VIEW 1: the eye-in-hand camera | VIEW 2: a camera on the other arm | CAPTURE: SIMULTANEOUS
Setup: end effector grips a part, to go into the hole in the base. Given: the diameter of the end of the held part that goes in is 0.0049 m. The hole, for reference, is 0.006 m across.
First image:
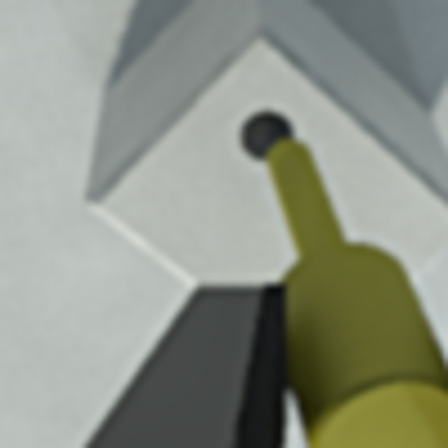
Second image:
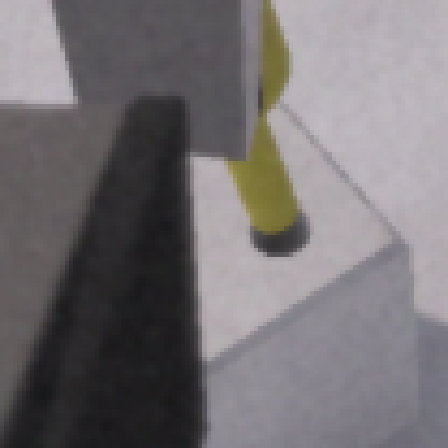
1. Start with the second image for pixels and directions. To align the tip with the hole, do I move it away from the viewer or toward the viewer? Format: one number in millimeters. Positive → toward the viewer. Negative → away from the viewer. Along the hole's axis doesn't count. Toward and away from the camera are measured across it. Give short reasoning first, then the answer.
The second image: tip at [273, 210], hole at [280, 230]
The first image: tip at [289, 158], hole at [267, 136]
Let g be the gap along the axis, d the offset away from the second image's camera, and s the offset to the right in the second image
s ≈ -0.4 mm
In the second image it looks 1.9 mm out along the axis: 0.54 g + 0.84 d = 1.9
In the first image it looks 1.9 mm across the axis (right is positive): -0.99 d - 0.17 s = 1.9
Solving: g = 6.4 mm, d = -1.9 mm
=> -1.9
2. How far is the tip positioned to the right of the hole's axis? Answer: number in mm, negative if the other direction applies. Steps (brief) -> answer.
Tip at [273, 210], hole at [280, 230]
Gap along the axis ≈ 6.4 mm
Pushed straight in, it lands at [277, 247]
Its miss has a component of 4.3 px to the left
Scale that way ≈ 10.61 px/mm
Offset = 4.3 / 10.61 = 0.4 mm
=> -0.4
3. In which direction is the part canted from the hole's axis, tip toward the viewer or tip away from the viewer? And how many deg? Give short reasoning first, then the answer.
Tip at [273, 210]
10 mm back along its center line: [253, 159]
If it were straight, that would be at [266, 150]
The difference has a component of 6.9 px toward the viewer
At about 9.24 px/mm, that's 6.9 / 9.24 = 0.7 mm
Its rear end leans asin(0.7 / 10) = 4° that way, so its tip points away from the viewer
=> 4° away
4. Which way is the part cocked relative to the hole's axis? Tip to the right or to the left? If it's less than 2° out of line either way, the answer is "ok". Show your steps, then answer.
Tip at [273, 210]
10 mm back along its center line: [253, 159]
If it were straight, that would be at [266, 150]
The difference has a component of 14.2 px to the left
At about 11.15 px/mm, that's 14.2 / 11.15 = 1.3 mm
Its rear end leans asin(1.3 / 10) = 7° that way, so its tip points to the right
=> Right
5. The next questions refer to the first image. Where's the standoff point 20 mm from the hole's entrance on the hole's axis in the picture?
[278, 218]
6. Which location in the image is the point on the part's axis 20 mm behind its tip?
[327, 265]
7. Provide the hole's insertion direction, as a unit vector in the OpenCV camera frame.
[-0.12, -0.47, 0.87]
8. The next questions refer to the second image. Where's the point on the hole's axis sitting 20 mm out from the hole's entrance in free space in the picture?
[266, 109]
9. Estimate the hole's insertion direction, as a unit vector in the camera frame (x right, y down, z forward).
[-0.04, 0.58, 0.81]
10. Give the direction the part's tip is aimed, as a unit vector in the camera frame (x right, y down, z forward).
[0.08, 0.50, 0.86]
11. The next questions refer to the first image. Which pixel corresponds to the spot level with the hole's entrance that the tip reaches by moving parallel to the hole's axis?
[285, 135]
